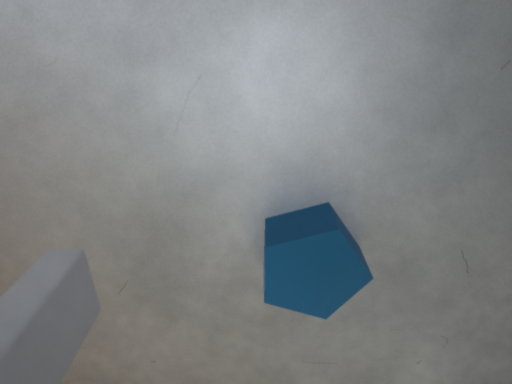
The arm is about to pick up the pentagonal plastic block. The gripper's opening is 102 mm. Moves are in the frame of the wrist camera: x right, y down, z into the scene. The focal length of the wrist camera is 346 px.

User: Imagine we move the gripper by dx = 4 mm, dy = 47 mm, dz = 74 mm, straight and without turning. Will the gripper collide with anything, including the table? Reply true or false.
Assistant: false

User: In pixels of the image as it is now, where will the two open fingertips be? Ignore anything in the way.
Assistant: (179, 341) and (404, 341)

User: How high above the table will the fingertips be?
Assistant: 31 mm

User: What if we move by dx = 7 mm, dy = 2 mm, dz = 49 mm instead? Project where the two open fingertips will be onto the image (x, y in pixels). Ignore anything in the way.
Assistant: (173, 254) and (441, 252)

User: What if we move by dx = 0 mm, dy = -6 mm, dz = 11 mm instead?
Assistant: (112, 249) and (489, 247)
